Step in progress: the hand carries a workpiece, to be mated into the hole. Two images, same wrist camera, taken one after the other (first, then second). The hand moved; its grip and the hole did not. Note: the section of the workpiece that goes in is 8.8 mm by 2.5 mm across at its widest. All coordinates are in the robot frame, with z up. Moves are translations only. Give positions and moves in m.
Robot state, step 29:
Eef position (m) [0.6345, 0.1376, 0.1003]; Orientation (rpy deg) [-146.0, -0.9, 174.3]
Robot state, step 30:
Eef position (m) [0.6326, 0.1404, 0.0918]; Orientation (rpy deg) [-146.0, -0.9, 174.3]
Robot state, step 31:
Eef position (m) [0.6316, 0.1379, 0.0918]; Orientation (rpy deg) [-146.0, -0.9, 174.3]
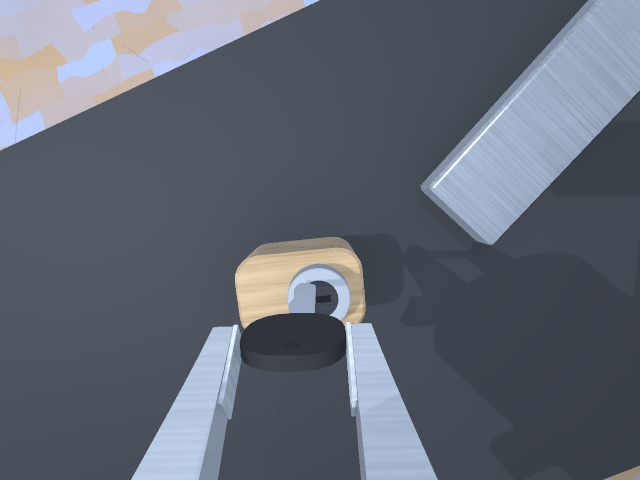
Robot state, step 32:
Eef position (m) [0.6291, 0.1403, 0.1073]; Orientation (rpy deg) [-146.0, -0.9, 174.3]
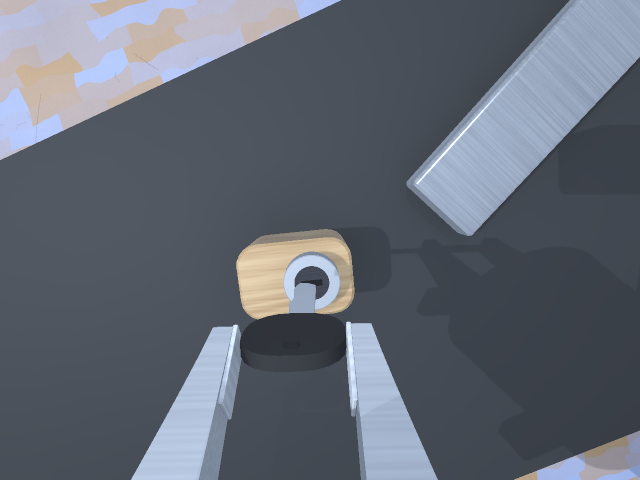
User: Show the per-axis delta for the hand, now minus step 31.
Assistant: [-0.0025, 0.0024, 0.0155]
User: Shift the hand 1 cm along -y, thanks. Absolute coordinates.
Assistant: [0.6291, 0.1303, 0.1073]
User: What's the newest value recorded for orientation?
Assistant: [-146.0, -0.9, 174.3]
